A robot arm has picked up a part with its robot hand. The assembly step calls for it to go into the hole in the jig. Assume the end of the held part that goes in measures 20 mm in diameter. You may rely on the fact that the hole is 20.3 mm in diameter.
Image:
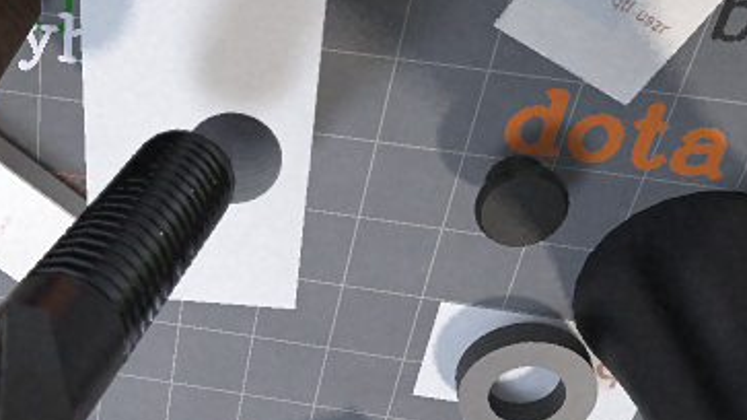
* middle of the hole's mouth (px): [231, 159]
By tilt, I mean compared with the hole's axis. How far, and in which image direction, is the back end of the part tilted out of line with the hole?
12° to the left
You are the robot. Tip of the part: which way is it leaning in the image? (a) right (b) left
a
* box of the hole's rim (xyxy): [182, 112, 282, 203]
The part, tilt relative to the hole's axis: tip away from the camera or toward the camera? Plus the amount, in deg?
away, 1 degree
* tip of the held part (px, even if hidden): [185, 178]
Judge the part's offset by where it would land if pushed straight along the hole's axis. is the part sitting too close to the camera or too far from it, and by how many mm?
too close to the camera, 5.9 mm
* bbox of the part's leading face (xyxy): [139, 130, 232, 223]
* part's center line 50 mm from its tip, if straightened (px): [145, 335]
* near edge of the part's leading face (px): [194, 133]
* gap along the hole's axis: 22.8 mm
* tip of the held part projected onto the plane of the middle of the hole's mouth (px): [198, 124]
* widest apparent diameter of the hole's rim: 100 px
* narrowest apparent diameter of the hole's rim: 90 px
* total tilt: 12 degrees
